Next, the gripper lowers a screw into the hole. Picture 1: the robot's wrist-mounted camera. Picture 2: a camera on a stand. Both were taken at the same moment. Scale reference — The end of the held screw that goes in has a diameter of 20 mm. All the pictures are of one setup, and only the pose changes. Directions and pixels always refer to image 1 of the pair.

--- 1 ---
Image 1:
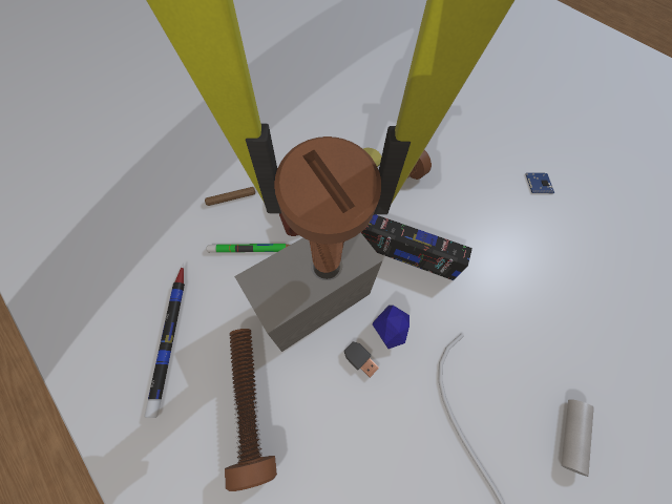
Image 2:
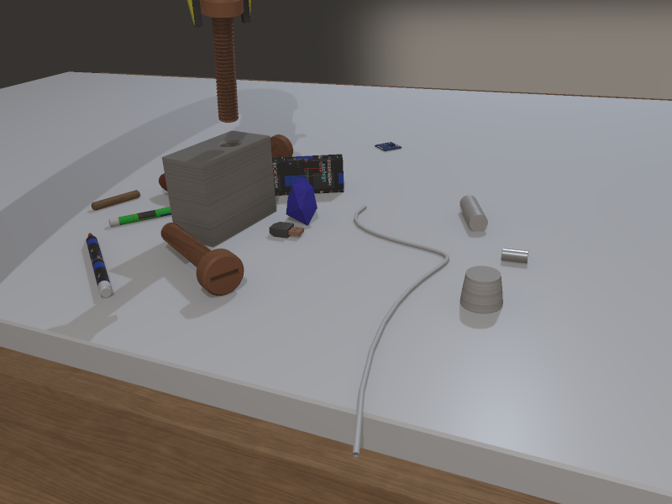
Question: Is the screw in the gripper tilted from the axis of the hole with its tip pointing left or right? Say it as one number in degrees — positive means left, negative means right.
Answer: 0
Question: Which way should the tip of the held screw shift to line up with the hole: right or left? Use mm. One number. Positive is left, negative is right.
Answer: -0.2
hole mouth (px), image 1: (326, 265)
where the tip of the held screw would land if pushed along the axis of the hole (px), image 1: (326, 273)

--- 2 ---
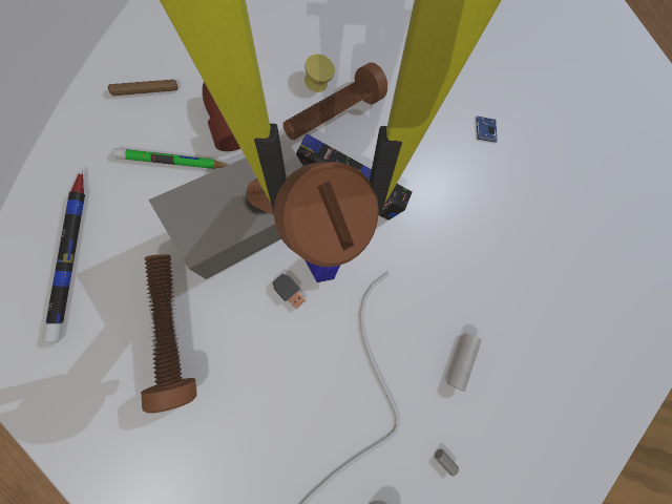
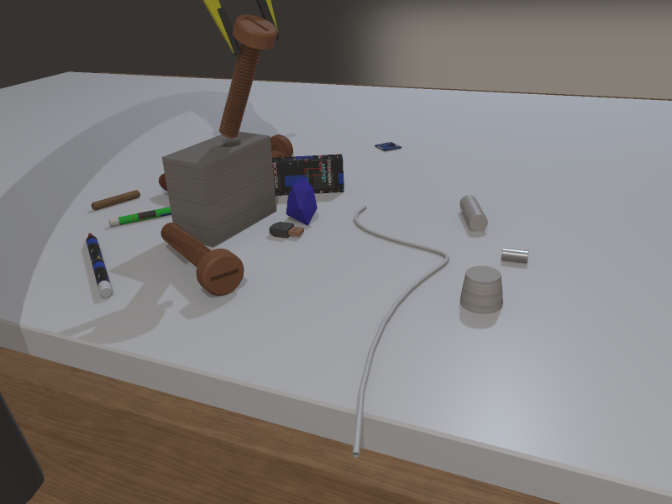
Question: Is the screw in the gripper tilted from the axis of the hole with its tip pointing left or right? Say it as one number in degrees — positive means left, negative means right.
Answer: 13
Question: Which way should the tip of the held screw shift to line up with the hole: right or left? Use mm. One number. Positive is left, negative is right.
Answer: -0.2
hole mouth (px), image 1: (260, 198)
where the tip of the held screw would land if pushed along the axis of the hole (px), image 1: (260, 198)

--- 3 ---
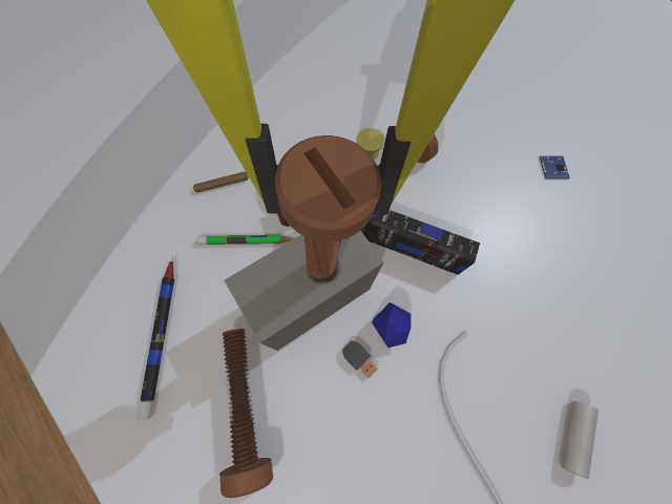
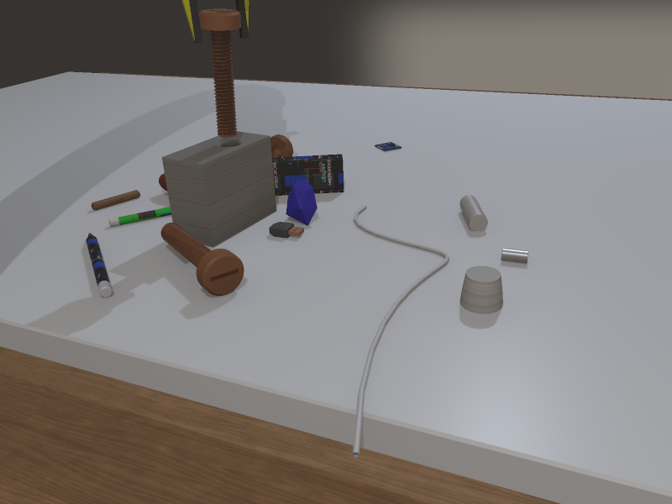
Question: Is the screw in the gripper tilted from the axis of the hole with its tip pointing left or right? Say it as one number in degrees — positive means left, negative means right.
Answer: 2
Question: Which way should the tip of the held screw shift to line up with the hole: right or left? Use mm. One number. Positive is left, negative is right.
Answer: -2.0
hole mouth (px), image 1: (323, 267)
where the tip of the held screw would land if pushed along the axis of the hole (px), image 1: (320, 269)
